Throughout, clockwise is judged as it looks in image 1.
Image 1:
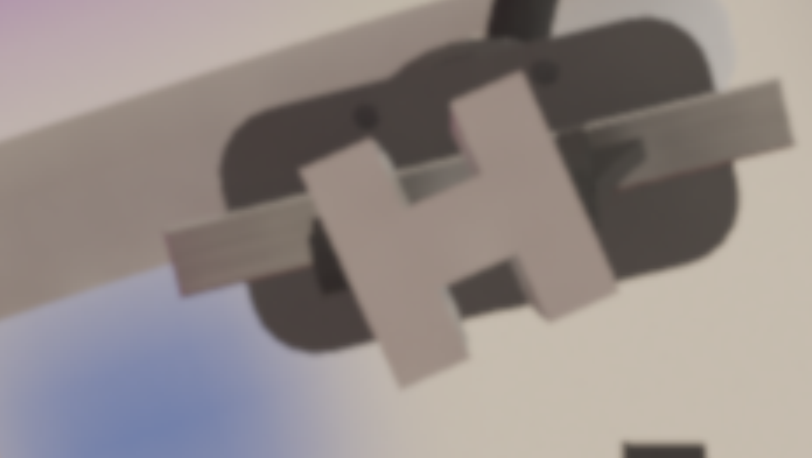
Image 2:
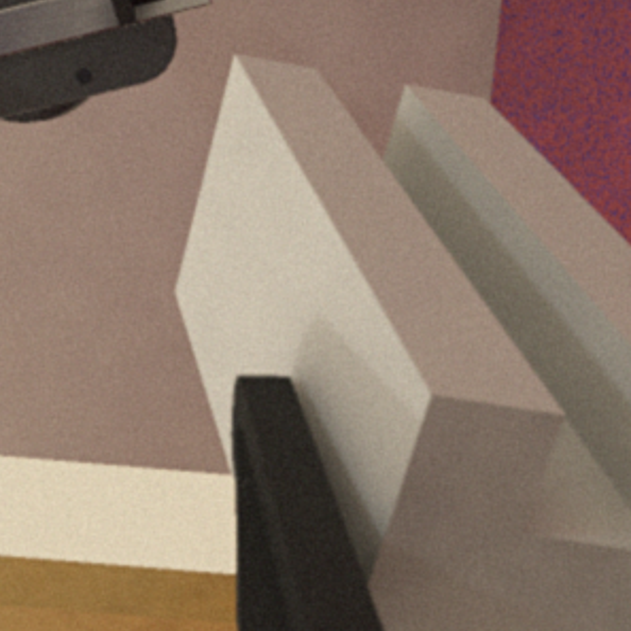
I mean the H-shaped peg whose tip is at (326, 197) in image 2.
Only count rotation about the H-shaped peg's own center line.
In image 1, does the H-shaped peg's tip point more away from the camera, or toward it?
Toward
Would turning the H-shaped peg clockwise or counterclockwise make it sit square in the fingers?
Clockwise
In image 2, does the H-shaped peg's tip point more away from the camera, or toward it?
Away
